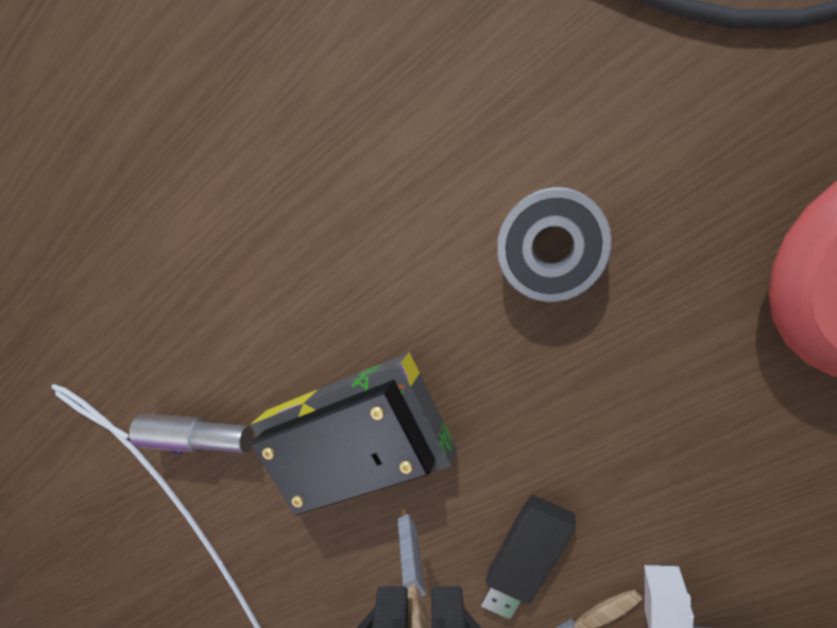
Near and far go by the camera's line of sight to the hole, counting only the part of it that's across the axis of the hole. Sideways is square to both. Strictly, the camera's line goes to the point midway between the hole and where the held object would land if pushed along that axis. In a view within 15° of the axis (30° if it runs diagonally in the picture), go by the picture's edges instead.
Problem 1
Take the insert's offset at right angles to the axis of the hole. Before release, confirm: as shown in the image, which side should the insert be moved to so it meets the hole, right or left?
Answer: Left
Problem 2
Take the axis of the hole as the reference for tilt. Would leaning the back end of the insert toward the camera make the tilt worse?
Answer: Yes
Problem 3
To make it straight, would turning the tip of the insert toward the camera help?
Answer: Yes
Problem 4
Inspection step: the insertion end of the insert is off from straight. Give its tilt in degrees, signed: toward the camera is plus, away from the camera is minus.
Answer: -10°
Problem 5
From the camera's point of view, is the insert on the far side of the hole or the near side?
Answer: The far side
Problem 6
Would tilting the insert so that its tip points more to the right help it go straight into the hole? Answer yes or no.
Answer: yes
